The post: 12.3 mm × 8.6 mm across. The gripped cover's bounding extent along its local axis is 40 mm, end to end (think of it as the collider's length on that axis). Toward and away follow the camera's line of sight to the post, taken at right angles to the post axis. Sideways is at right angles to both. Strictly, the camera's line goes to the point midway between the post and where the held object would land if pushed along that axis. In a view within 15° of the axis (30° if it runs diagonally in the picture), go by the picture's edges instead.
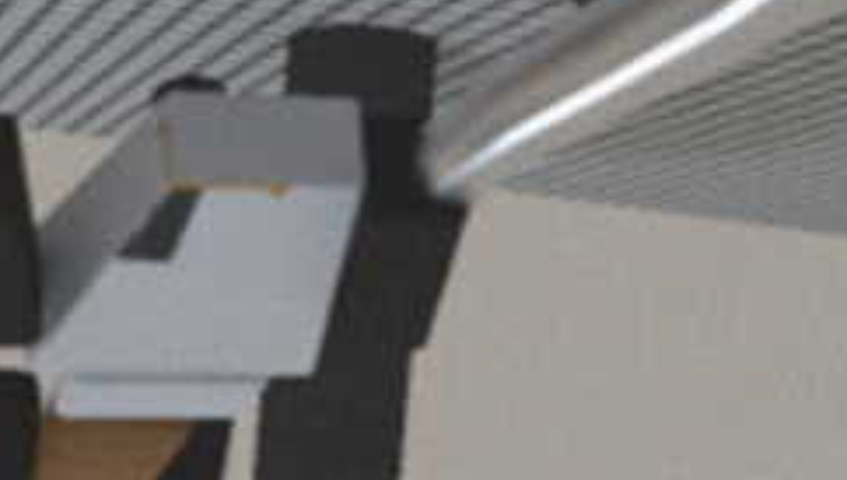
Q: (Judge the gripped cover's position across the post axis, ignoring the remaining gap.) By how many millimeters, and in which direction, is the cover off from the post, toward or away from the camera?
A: 1 mm away from the camera
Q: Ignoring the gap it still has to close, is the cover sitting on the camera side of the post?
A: No
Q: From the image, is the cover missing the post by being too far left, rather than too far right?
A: Yes
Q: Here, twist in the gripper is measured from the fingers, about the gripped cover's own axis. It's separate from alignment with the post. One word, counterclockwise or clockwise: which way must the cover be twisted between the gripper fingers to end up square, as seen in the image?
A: clockwise
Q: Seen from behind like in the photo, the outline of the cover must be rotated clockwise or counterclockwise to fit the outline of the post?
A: clockwise
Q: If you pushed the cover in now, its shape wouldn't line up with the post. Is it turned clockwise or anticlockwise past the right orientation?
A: It's turned anticlockwise past it.
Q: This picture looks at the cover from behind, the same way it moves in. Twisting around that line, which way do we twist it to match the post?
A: Clockwise.
